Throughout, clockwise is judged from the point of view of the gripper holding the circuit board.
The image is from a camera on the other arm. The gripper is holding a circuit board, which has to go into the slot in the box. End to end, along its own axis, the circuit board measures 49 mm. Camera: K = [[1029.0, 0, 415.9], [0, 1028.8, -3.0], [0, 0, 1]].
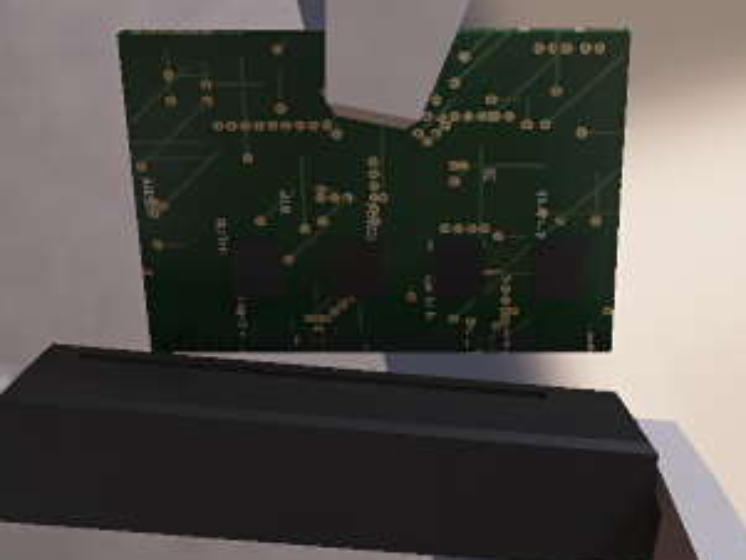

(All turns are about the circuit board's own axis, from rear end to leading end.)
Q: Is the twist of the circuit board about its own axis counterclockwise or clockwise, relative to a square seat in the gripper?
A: clockwise

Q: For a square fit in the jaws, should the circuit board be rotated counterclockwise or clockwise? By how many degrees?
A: counterclockwise, 3°
